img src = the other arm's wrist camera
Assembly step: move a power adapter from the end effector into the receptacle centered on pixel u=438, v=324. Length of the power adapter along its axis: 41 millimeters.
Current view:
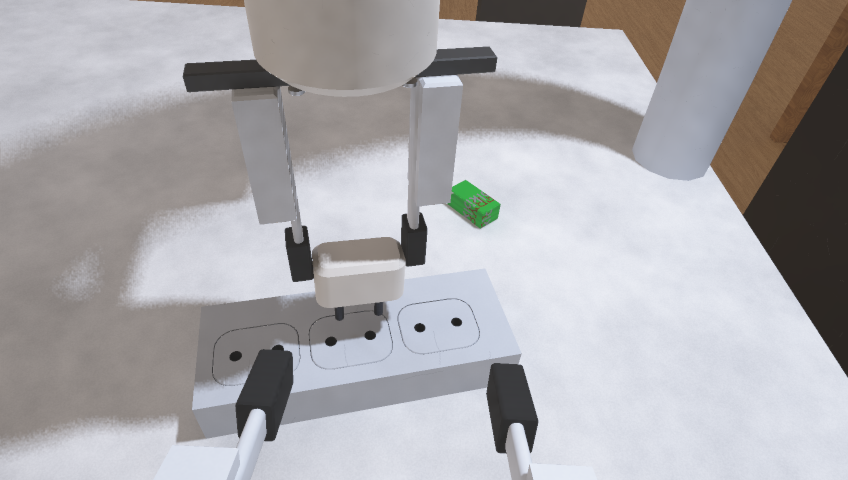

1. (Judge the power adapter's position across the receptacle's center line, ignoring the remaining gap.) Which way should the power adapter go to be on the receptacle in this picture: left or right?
right
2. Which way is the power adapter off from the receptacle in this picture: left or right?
left
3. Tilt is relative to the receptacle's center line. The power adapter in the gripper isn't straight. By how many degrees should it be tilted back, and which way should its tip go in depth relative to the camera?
3.7°, tip away from the camera
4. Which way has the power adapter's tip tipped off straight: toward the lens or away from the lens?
Toward the lens, by 3.7°.
